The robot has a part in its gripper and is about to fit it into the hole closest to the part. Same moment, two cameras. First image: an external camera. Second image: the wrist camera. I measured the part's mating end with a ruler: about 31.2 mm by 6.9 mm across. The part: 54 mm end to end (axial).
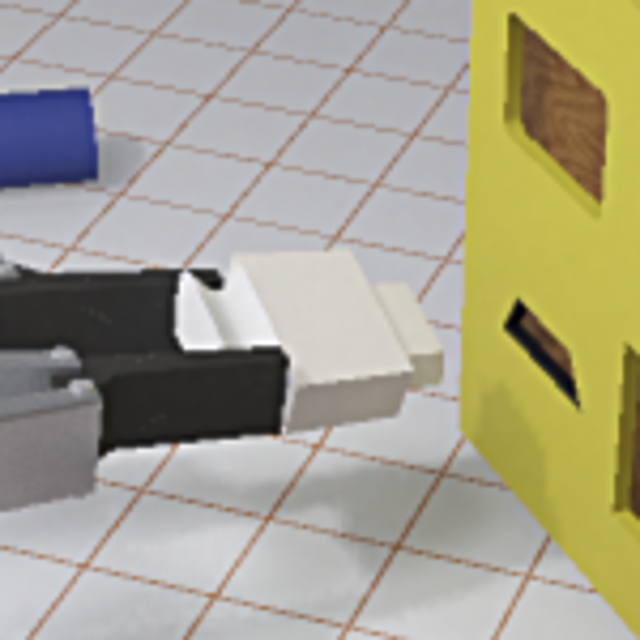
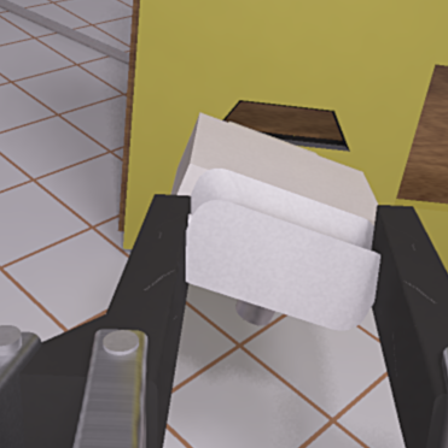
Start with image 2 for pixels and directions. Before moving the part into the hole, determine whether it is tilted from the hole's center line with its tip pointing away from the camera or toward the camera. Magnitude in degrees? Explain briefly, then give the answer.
If it were straight, the part would be seen about 31° from end-on
It's seen about 24° from end-on
Its rear end leans 31 - 24 = 7° toward the camera, so its tip points away from the camera
Answer: 7° away
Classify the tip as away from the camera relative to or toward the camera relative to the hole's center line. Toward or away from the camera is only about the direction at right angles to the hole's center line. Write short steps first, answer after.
Image 2: tip at (267, 148), hole at (283, 124)
Image 1: tip at (422, 327), hole at (542, 346)
Let g be the gap along the axis, d the offset away from image 2's camera, and s the offset to the right in image 2
s ≈ -4.8 mm
In image 2 it looks 5.3 mm out along the axis: 0.49 g + 0.87 d + 0.02 s = 5.3
In image 1 it looks 26.0 mm out along the axis: 0.91 g + 0.15 d - 0.38 s = 26.0
Solving: g = 28.2 mm, d = -9.7 mm
Answer: toward
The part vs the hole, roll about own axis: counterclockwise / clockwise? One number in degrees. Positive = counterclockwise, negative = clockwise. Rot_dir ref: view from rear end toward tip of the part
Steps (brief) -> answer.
Across its tip, its midline runs from (213, 129) to (321, 168)
Matched to the hole, that would run from (209, 142) to (325, 155)
So it's rolled about 14° clockwise
Answer: -14
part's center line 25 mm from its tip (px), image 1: (323, 337)
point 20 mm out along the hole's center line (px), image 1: (466, 364)
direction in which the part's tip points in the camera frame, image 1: [0.87, -0.12, 0.47]
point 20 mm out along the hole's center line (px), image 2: (288, 162)
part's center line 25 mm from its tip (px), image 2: (273, 195)
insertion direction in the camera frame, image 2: [-0.03, -0.53, 0.85]
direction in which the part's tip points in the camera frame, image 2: [-0.03, -0.41, 0.91]
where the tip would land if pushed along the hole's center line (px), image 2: (263, 96)
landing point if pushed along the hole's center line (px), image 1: (529, 302)
